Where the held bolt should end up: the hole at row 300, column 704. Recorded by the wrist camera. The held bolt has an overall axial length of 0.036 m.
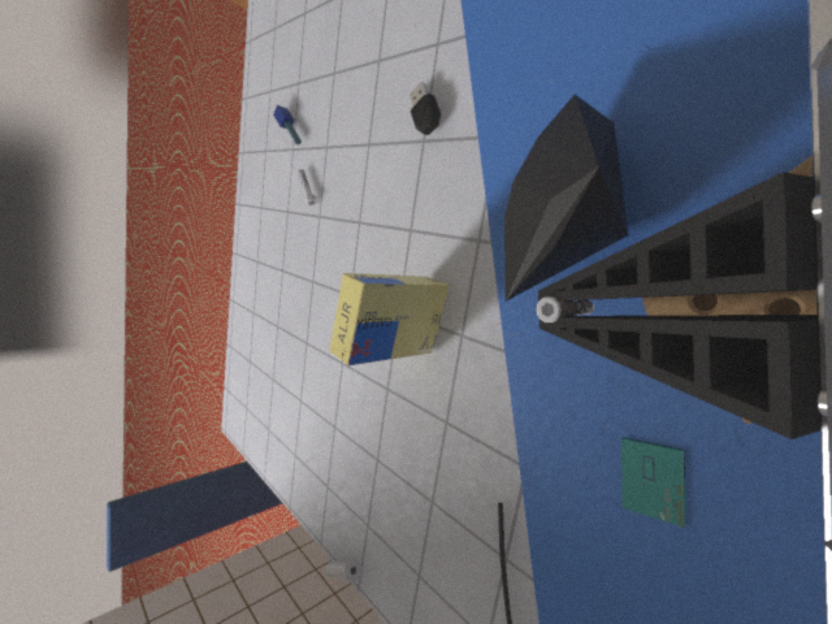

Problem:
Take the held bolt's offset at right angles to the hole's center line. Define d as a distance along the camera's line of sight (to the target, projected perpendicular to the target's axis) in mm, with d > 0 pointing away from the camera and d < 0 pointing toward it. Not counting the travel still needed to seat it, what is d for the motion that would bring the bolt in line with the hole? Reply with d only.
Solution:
-41
